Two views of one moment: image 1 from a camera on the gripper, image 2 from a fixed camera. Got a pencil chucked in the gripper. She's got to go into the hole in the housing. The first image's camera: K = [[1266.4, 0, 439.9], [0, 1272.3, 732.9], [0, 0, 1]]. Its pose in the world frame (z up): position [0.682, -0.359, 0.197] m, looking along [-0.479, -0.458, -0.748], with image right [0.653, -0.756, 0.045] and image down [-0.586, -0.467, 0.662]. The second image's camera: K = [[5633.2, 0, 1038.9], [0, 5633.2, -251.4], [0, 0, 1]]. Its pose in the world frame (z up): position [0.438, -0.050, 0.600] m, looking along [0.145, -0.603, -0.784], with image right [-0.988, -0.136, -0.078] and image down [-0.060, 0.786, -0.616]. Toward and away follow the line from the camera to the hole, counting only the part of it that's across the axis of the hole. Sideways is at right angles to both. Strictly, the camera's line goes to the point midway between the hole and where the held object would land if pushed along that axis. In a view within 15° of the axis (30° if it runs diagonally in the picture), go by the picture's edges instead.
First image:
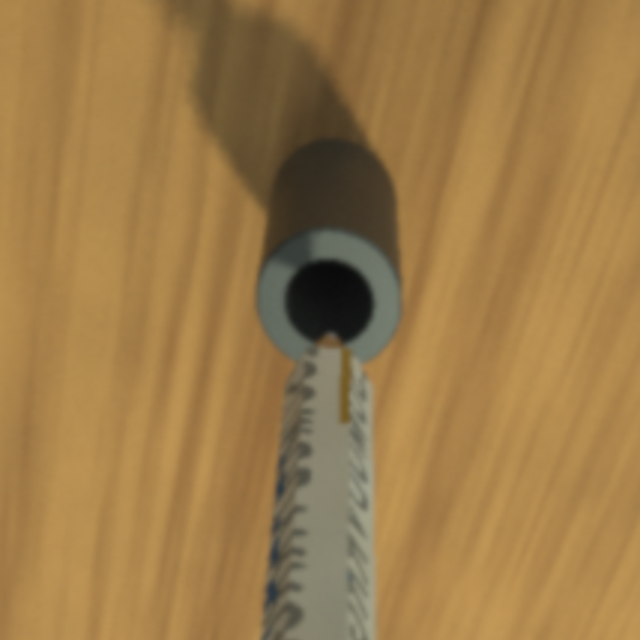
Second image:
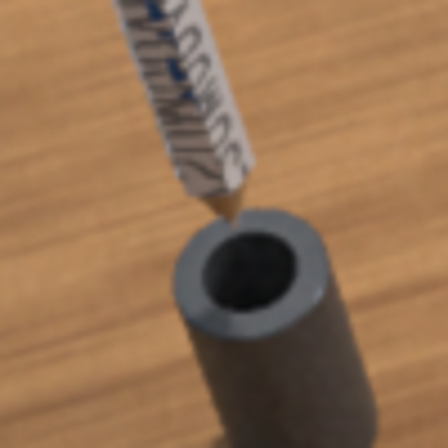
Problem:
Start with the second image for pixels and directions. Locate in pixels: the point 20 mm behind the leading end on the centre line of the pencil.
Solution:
(201,129)
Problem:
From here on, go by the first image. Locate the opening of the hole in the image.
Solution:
(329,303)
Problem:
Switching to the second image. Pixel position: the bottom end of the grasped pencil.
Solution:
(234,224)
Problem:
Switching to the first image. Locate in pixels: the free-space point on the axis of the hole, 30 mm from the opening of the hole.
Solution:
(323,413)
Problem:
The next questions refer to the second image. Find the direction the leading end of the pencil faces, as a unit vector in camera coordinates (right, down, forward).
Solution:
[0.08, 0.62, 0.78]
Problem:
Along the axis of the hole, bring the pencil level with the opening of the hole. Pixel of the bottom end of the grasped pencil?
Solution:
(250,269)
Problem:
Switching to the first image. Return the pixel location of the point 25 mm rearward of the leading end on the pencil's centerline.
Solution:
(326,435)
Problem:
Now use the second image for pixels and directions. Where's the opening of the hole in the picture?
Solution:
(250,271)
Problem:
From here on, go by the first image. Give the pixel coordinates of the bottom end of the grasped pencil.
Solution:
(330,337)
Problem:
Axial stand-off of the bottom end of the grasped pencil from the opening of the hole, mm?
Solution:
10 mm
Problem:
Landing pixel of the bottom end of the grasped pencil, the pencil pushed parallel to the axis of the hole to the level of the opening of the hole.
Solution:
(332,304)
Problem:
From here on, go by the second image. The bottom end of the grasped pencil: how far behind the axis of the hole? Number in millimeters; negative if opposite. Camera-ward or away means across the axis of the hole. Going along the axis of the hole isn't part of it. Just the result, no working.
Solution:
0
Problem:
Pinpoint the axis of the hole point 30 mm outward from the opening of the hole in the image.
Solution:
(201,131)
